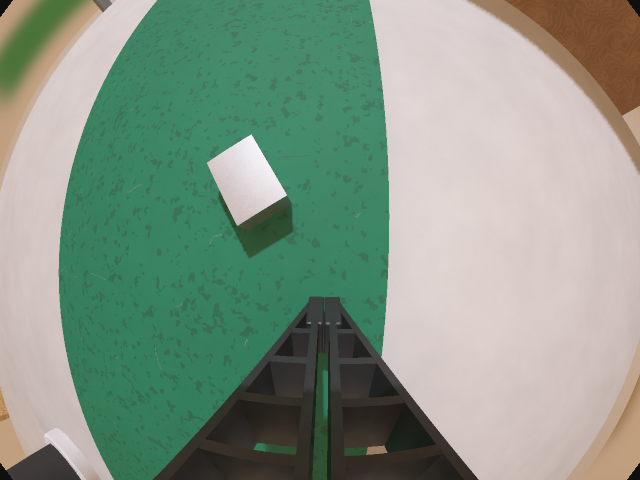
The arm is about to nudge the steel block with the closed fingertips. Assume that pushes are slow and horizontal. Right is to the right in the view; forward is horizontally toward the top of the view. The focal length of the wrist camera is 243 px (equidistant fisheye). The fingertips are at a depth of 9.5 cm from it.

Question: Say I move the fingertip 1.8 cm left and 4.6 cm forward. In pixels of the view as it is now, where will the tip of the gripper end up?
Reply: [279, 199]

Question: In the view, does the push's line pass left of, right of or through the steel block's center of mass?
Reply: Right of it

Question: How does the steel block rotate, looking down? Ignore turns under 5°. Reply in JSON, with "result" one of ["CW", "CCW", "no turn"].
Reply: {"result": "CCW"}

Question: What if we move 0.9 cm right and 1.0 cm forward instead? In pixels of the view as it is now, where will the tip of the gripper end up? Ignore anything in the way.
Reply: [345, 286]

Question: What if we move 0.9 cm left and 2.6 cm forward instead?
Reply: [301, 247]

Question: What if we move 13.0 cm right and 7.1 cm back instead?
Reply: [530, 399]
